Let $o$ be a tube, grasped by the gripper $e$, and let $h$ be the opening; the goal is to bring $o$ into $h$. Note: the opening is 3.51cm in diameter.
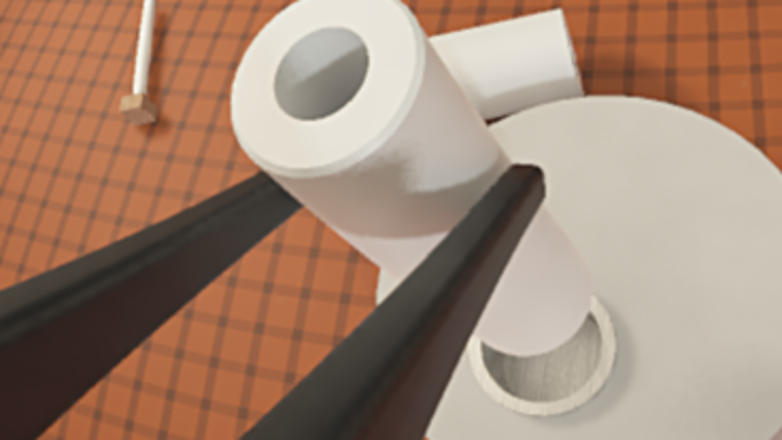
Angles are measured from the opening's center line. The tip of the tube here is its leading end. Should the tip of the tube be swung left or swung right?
It should be swung left.
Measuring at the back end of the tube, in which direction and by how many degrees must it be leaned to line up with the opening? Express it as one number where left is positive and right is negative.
-3.5°
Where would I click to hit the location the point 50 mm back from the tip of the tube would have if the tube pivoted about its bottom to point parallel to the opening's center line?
(462, 203)
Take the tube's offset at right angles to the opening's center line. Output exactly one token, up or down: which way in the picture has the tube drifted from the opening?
up
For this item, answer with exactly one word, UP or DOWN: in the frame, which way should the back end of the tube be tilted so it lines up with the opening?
UP
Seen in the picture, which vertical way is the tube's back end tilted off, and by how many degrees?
Down, 2.6°
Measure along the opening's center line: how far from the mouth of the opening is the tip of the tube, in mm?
34.7 mm
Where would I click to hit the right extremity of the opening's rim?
(602, 349)
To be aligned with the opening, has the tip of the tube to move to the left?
Yes
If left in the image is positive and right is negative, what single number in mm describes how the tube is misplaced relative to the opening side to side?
-4.2 mm
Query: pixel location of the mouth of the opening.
(540, 344)
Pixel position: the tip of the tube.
(525, 290)
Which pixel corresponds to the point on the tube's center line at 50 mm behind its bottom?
(446, 212)
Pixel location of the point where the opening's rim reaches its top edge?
(548, 287)
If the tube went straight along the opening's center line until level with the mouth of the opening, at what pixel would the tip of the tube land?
(556, 330)
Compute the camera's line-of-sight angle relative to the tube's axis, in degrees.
25.3°
